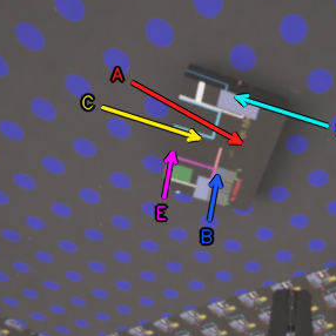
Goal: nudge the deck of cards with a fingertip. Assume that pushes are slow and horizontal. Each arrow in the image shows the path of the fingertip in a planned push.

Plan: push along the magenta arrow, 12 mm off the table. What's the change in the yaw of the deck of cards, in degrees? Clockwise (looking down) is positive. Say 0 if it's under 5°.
19
